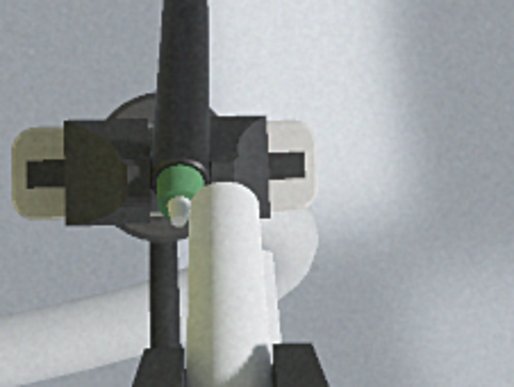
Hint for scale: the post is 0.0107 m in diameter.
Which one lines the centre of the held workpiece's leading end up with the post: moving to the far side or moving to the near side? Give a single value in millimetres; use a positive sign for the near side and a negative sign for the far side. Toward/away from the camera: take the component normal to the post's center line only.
-5.9

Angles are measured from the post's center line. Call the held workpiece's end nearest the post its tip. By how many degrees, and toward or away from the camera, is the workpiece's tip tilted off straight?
4 degrees, away from the camera.
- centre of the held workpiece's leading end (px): (223, 208)
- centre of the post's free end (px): (178, 221)
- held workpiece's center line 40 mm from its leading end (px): (228, 360)
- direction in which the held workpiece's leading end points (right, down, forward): [-0.04, -0.52, 0.85]
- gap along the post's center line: 2.0 mm
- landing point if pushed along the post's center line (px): (223, 201)
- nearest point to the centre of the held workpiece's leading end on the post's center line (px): (178, 228)
